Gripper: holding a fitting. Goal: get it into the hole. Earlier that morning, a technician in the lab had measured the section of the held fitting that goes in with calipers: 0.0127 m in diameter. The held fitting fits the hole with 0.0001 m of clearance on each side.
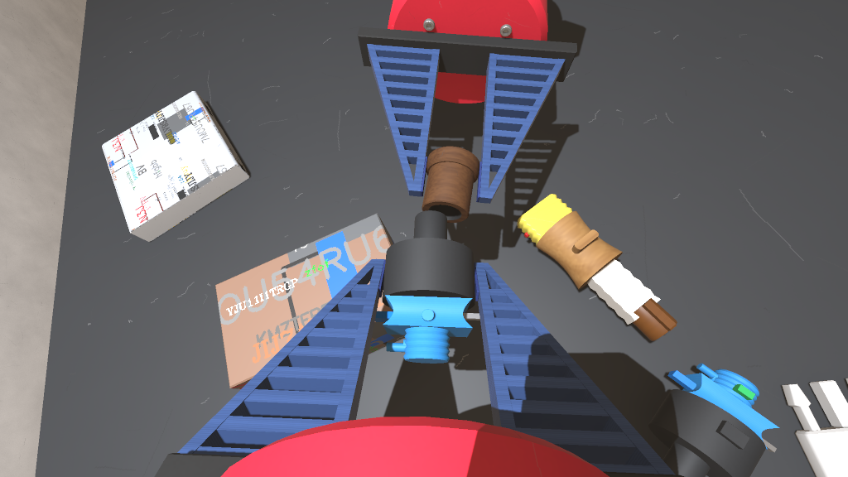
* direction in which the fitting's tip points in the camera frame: [0.04, -0.91, 0.42]
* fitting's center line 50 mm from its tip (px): (426, 351)
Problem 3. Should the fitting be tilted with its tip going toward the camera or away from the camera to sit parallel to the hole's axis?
toward
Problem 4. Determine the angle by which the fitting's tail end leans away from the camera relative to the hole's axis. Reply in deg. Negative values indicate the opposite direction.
-3.6
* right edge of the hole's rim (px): (461, 215)
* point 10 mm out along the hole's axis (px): (440, 236)
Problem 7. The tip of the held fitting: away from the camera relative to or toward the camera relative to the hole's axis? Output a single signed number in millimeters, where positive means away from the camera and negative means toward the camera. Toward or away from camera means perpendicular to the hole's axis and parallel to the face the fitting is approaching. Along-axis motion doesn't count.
+2.1
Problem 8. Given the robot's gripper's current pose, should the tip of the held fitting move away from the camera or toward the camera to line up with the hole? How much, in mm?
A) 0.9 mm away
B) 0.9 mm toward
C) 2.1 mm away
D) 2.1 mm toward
D
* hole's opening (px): (444, 212)
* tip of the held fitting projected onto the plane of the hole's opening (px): (432, 212)
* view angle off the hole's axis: 63.9 degrees
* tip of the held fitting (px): (431, 218)
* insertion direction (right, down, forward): [0.18, -0.91, 0.37]
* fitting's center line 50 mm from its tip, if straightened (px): (406, 349)
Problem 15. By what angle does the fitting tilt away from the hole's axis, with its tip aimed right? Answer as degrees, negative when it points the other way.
-7.9
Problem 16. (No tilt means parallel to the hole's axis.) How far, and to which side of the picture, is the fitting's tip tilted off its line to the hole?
7.9° to the left
